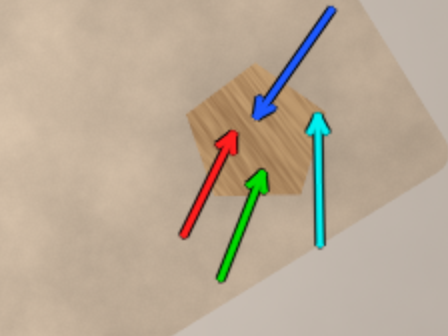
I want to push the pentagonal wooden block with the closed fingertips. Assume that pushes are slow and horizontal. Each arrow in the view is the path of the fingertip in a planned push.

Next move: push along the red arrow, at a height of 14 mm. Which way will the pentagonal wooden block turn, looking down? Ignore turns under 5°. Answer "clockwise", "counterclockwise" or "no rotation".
clockwise
